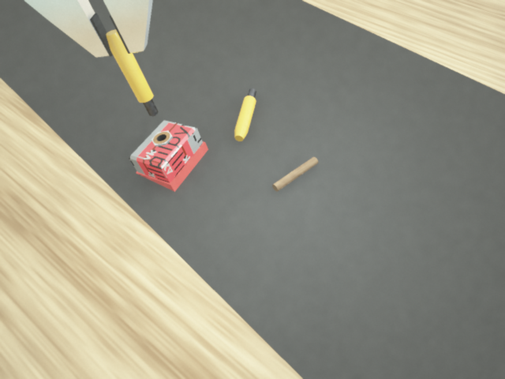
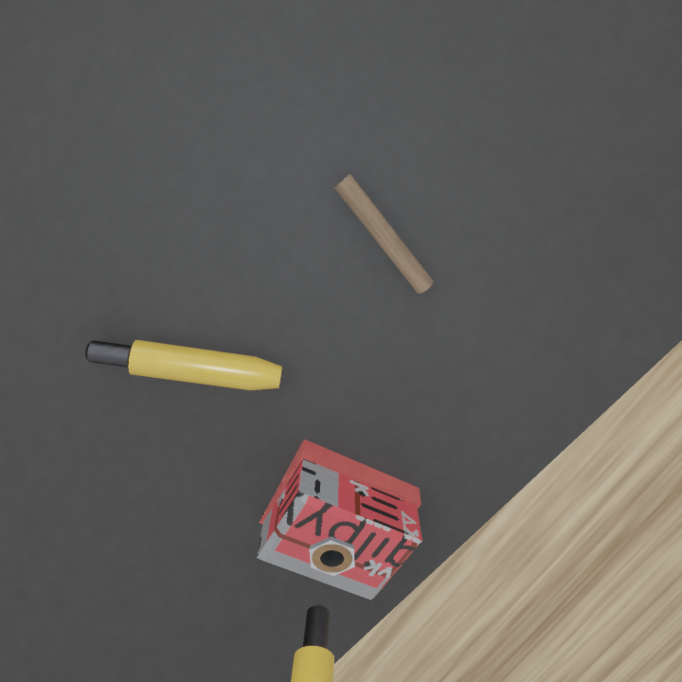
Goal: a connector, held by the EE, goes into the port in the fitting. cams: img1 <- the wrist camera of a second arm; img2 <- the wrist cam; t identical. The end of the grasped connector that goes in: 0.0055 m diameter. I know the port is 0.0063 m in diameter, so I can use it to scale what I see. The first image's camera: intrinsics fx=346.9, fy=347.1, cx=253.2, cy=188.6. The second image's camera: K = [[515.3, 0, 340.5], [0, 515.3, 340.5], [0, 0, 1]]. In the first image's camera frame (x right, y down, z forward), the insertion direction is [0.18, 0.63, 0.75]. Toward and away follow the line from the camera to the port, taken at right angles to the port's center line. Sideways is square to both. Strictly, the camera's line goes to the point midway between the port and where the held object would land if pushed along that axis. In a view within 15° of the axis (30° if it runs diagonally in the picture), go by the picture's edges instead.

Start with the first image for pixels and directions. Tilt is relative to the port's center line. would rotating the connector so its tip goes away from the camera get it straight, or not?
yes
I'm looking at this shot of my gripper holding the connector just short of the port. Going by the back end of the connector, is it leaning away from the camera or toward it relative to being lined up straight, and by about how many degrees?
Away from the camera, 3.1°
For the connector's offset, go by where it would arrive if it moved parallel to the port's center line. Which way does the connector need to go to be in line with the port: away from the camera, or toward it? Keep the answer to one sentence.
It needs to go toward the camera.
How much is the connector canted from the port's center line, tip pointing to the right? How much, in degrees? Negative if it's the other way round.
0.9
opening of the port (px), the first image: [161, 137]
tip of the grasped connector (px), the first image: [154, 114]
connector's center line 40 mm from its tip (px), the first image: [119, 48]
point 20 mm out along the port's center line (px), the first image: [148, 111]
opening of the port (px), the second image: [332, 558]
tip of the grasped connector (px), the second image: [318, 609]
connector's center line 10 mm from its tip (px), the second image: [314, 653]
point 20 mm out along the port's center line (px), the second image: [329, 631]
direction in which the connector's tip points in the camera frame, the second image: [0.05, -0.49, 0.87]
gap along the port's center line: 15.6 mm
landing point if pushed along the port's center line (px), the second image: [321, 555]
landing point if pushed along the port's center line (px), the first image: [164, 134]
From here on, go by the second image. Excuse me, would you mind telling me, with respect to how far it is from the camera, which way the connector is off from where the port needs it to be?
Too near the camera
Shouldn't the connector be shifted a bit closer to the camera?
No
